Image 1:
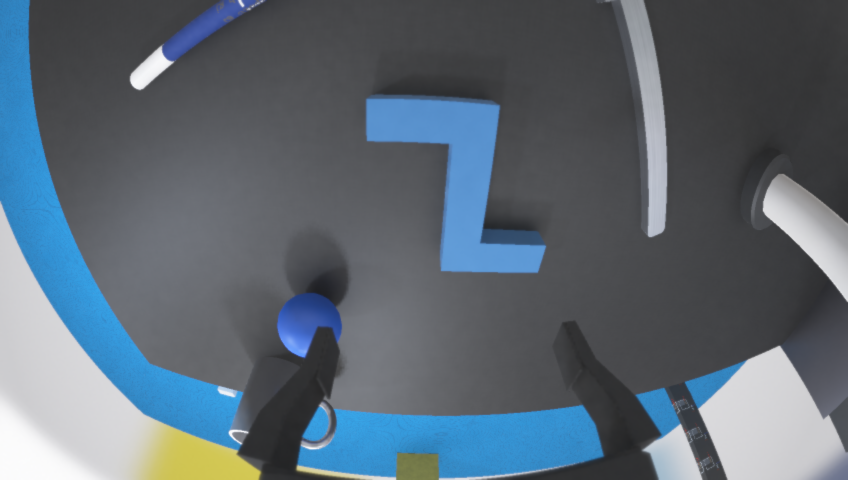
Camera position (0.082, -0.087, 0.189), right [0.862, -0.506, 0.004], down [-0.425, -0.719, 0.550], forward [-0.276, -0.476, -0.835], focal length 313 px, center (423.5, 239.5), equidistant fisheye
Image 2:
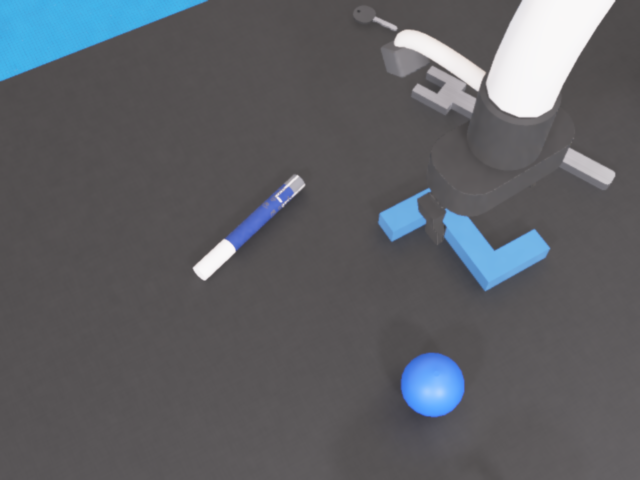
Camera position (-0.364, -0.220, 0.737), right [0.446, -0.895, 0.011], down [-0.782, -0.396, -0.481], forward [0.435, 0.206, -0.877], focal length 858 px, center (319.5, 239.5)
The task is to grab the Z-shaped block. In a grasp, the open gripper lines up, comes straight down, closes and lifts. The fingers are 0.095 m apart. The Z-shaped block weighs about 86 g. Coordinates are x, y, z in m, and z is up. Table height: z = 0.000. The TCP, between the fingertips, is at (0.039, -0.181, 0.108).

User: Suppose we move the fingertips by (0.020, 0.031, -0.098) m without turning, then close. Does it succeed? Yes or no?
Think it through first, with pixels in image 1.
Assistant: Open fingertips: (366, 170) and (519, 170)
Their height above the table: 0.009 m
Way in: clear.
The fingers overlap it by 0.010 m from their tips.
Width at the pads: 0.025 m
Once gripped, the pads press on it head-on.
Weight: about 86 g
Center of mass: (465, 191), 0.014 m horizontally from the middle of where it's gripped
The pads can hold that.
Answer: Yes

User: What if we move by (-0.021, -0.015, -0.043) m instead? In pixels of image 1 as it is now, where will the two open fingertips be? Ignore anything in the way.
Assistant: (340, 306) and (506, 305)

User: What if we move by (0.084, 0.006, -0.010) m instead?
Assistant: (515, 230) and (696, 231)

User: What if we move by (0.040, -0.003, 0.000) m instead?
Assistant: (422, 312) and (637, 299)

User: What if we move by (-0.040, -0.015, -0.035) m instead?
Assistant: (314, 325) and (477, 327)

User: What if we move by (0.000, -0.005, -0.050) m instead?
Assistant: (360, 273) and (531, 270)

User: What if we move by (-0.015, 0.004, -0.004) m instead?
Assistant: (307, 337) and (520, 336)

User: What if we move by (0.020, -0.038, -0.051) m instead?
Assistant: (422, 296) and (573, 291)
